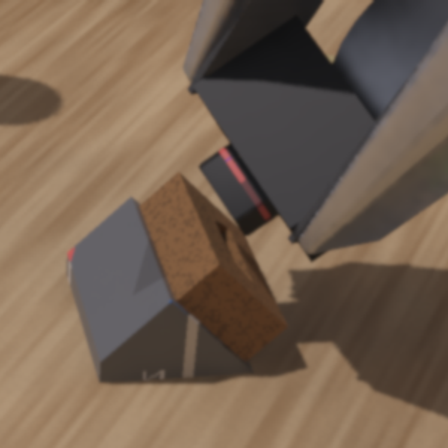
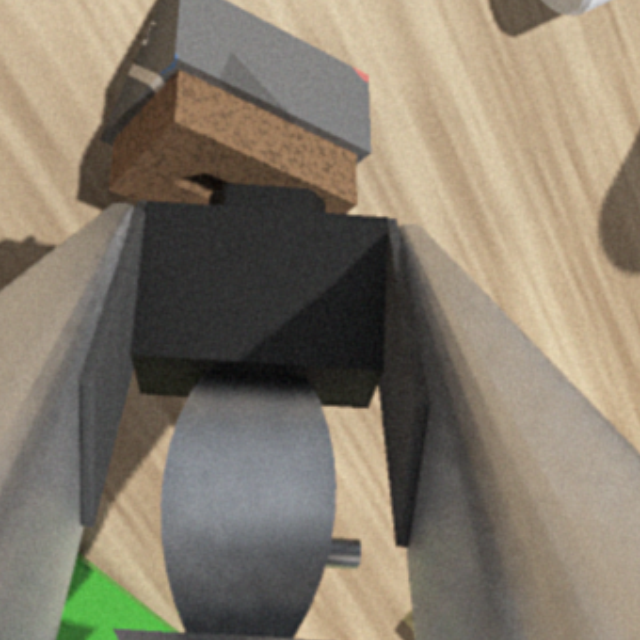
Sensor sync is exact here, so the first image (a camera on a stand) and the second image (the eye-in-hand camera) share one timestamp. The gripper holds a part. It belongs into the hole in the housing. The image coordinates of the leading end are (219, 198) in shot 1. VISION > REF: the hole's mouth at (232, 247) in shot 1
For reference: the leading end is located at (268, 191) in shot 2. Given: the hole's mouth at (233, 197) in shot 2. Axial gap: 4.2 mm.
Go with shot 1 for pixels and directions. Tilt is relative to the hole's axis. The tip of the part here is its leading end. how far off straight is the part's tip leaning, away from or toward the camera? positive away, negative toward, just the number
-9.6°
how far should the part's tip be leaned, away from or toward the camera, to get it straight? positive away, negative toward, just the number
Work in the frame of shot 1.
+9.6°
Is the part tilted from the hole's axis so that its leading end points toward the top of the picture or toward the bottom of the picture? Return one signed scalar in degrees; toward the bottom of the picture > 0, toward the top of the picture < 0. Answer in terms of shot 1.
-6.4
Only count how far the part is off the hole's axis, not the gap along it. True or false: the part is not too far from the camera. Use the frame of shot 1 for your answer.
True
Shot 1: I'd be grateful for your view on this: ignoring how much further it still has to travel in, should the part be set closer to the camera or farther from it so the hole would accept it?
farther
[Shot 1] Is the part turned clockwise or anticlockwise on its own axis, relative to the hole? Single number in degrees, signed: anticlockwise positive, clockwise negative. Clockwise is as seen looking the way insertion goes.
32.5
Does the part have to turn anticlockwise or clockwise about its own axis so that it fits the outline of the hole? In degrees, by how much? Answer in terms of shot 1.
Clockwise, 32.5 degrees
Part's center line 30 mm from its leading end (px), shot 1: (386, 84)
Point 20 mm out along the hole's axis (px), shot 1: (331, 162)
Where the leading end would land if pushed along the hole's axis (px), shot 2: (269, 163)
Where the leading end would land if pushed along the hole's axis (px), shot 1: (198, 216)
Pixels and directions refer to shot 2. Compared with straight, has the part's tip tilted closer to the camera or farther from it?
Closer to the camera.
